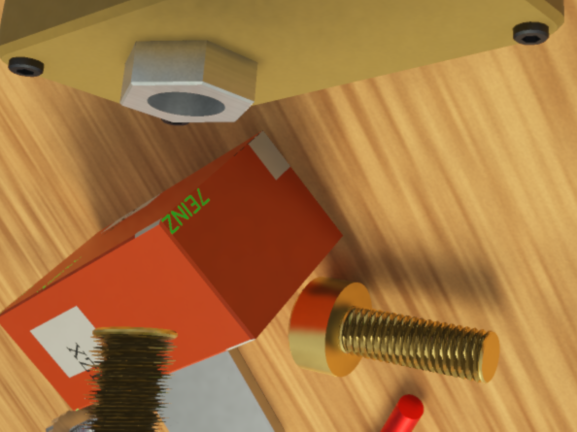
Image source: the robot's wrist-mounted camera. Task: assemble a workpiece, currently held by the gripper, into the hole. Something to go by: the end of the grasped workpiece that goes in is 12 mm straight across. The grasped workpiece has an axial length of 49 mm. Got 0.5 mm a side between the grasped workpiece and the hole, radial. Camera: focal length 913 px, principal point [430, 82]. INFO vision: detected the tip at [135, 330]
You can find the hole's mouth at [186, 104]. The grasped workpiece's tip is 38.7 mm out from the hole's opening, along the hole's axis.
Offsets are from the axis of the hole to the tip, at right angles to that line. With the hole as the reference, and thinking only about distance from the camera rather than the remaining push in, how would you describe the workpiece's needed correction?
Further from the camera

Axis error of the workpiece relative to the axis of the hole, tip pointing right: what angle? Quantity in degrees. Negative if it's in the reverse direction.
0
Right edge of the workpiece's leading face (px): [177, 331]
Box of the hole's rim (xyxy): [147, 91, 225, 116]
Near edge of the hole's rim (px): [188, 92]
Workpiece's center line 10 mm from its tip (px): [127, 405]
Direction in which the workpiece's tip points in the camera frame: [0.01, -0.94, 0.34]
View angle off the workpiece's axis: 85 degrees
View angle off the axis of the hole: 72 degrees
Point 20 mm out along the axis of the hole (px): [173, 220]
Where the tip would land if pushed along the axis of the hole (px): [166, 73]
